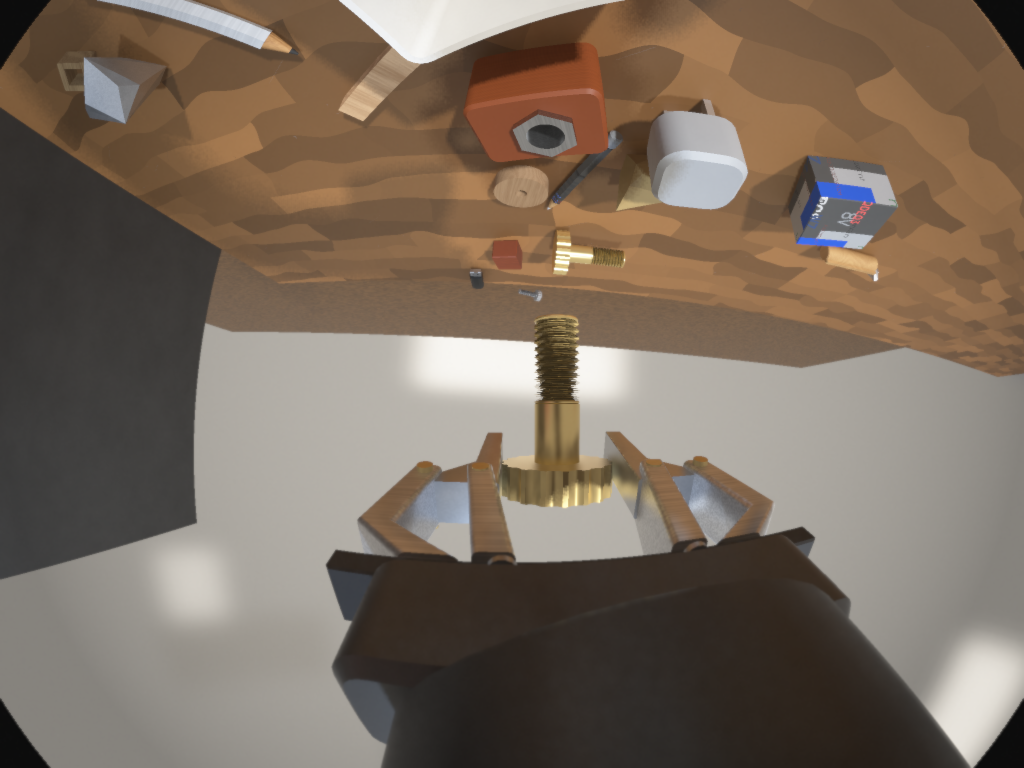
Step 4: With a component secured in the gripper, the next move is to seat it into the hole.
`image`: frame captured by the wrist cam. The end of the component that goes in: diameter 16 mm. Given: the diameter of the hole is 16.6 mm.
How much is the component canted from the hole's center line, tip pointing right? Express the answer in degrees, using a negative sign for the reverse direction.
-4

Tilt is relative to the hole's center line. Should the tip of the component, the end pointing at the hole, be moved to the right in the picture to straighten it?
Yes

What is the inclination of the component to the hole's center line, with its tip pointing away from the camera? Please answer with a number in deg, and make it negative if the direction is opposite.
-2

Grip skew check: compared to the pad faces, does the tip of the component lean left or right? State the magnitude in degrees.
0°
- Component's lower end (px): (556, 319)
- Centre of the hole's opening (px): (545, 137)
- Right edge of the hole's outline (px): (565, 137)
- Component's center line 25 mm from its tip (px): (557, 390)
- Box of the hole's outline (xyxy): [526, 124, 565, 148]
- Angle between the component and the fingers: 75°
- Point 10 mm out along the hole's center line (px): (545, 153)

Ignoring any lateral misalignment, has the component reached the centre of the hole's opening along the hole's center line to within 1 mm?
No
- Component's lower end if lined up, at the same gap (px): (538, 317)
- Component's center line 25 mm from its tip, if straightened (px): (552, 390)
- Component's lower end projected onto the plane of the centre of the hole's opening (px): (560, 138)
